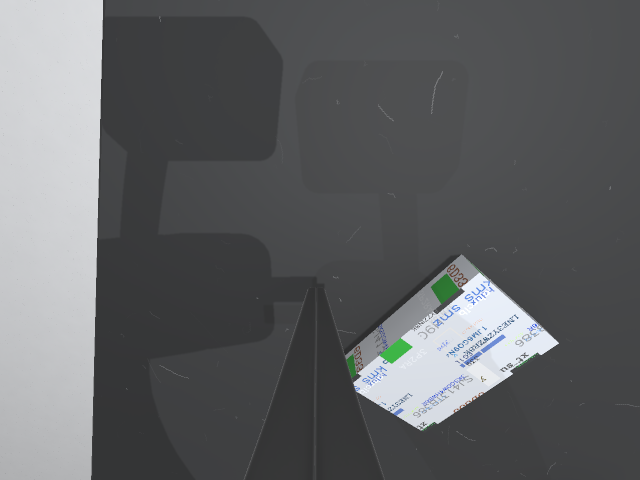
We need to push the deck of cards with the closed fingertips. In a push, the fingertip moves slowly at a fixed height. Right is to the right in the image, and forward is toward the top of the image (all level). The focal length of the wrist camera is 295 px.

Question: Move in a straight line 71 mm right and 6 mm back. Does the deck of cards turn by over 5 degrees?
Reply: Yes.

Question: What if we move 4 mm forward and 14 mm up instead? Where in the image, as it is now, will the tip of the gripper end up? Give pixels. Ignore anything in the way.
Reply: [316, 302]

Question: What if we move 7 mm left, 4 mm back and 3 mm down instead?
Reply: [301, 294]
